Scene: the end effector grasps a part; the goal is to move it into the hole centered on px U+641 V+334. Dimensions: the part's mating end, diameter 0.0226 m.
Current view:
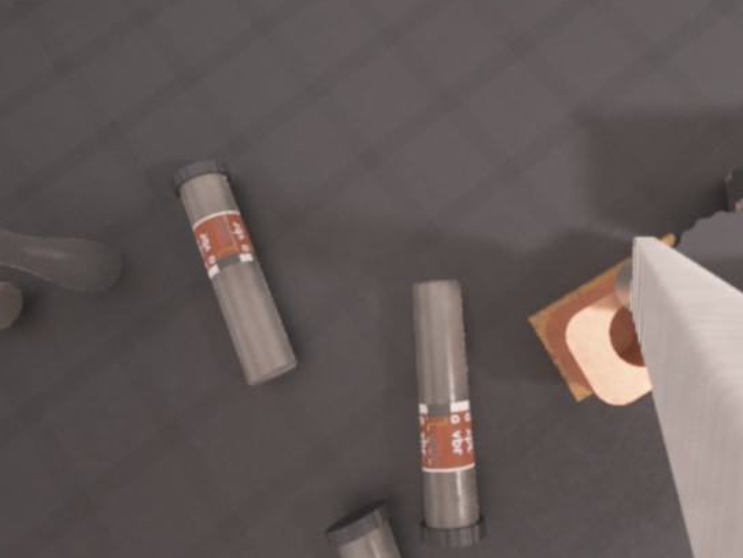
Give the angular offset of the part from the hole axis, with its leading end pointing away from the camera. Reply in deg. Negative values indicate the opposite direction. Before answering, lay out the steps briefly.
If it were straight, the part would be seen about 19° from end-on
It's seen about 10° from end-on
Its rear end leans 19 - 10 = 9° nearer to the camera, so its leading end points further from the camera
Answer: 9
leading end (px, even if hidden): [644, 286]
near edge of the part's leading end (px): [617, 284]
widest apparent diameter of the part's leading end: 55 px
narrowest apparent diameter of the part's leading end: 52 px
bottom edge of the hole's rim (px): [641, 367]
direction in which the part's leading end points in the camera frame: [0.15, 0.16, 0.97]
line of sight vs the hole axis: 18°
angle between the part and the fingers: 23°
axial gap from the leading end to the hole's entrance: 6.0 mm
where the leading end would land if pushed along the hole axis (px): [639, 286]
